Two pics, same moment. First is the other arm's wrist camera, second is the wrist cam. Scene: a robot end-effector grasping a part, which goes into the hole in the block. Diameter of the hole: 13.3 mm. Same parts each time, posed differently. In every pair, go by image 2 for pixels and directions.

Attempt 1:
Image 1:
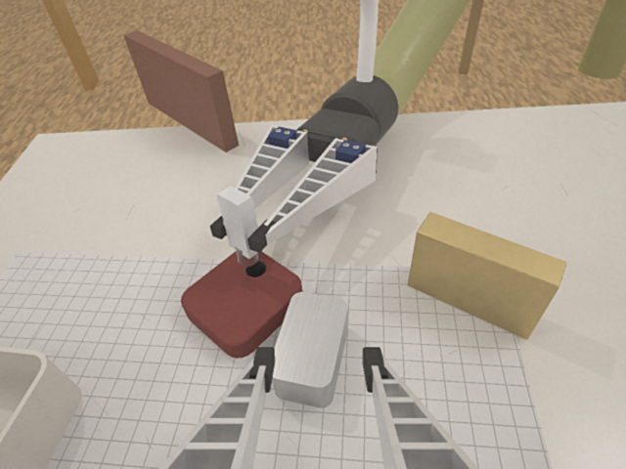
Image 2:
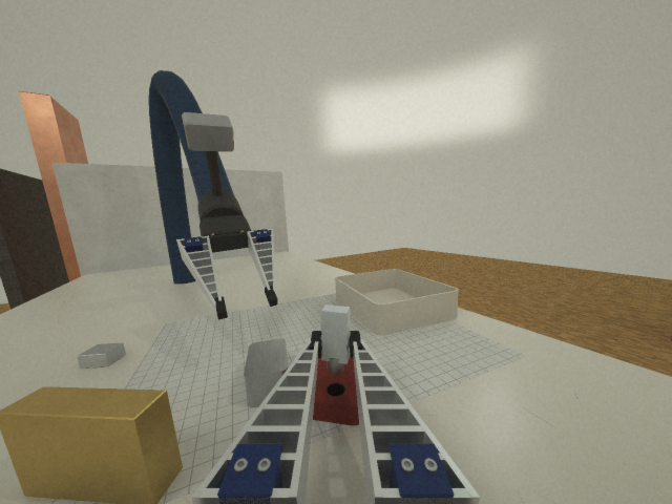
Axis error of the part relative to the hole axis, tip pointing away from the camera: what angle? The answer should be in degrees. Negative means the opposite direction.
5
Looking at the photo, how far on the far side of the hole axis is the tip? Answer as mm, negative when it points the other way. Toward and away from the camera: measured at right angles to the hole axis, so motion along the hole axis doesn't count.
4.2
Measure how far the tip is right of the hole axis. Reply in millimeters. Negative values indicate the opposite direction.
0.8
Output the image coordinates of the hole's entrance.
(335, 389)
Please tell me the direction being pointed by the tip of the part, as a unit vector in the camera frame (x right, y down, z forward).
[0.00, 0.96, 0.28]

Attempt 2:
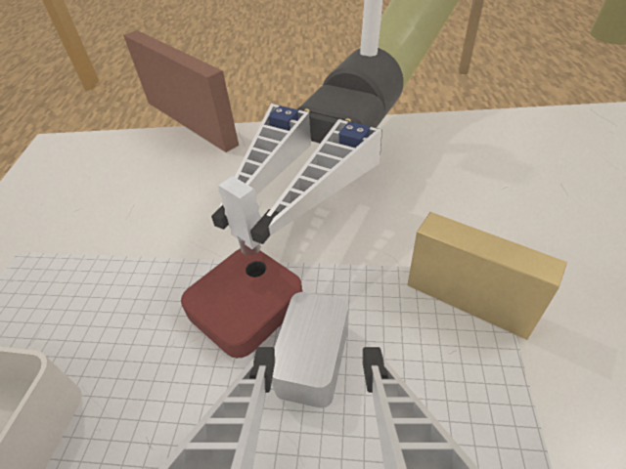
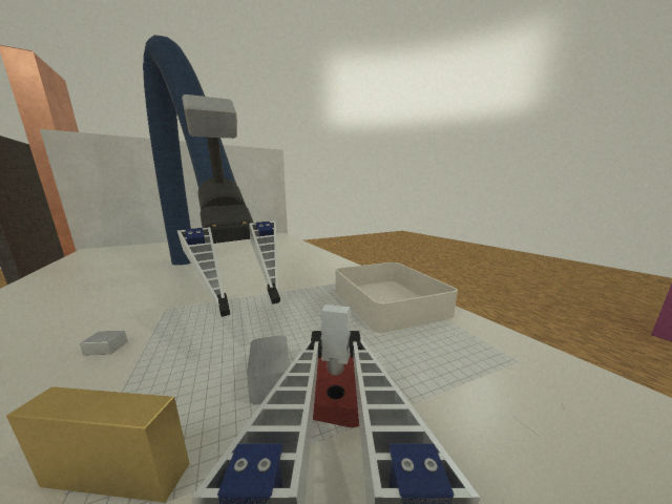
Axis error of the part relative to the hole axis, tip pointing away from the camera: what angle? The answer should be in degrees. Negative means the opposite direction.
0
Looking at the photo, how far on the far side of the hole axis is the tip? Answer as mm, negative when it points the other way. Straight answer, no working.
0.0
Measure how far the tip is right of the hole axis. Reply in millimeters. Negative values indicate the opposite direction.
0.0
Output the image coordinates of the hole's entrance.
(335, 391)
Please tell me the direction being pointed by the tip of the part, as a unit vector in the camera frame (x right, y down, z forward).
[0.00, 0.96, 0.28]
